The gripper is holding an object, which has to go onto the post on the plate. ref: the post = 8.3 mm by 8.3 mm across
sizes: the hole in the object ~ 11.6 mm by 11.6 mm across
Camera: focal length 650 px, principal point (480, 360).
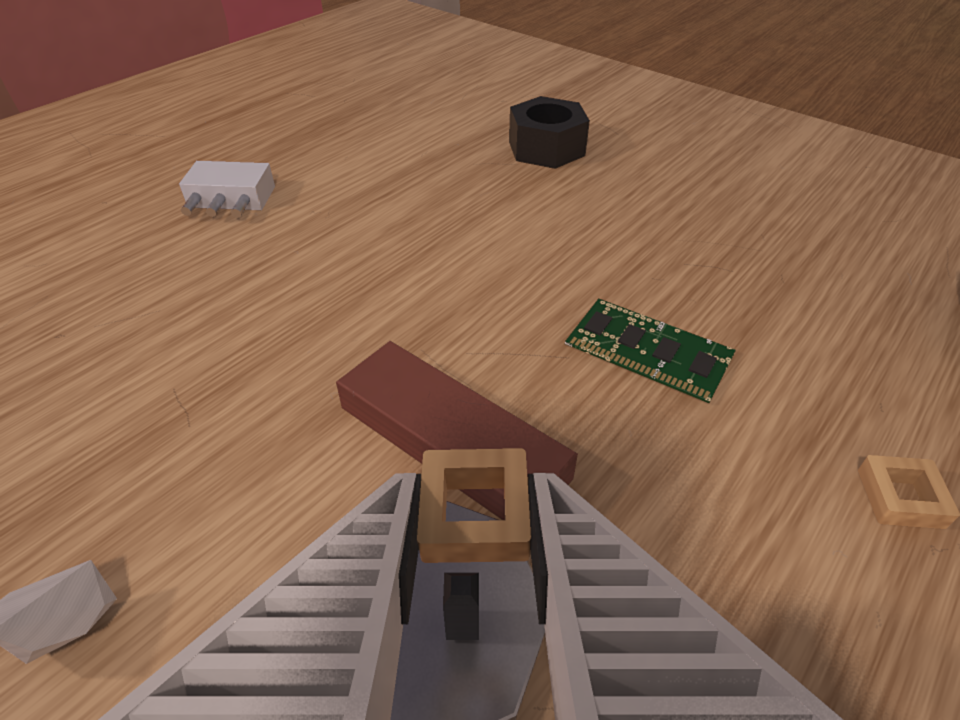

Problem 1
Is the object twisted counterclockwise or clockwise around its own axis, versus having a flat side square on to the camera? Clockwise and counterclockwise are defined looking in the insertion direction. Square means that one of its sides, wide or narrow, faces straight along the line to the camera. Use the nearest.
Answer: Clockwise
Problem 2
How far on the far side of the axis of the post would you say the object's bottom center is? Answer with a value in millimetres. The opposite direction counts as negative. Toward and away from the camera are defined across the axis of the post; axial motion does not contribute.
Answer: -1.6
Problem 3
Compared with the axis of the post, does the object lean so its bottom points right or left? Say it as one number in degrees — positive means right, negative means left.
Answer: 1.9
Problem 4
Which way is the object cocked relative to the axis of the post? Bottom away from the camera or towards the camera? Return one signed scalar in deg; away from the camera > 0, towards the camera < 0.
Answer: 0.8
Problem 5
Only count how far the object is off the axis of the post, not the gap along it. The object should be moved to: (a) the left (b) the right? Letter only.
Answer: a
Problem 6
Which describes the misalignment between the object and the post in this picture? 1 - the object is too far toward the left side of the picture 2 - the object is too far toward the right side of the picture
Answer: 2
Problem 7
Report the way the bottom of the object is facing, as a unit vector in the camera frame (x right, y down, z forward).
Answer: [0.03, 0.69, 0.72]
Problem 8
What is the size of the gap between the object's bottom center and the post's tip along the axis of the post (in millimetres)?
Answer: 33.4 mm
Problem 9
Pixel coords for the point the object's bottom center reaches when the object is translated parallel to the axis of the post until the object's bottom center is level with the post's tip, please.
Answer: (476, 591)
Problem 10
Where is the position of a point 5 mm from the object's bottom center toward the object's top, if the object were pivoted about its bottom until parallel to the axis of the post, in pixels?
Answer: (475, 500)
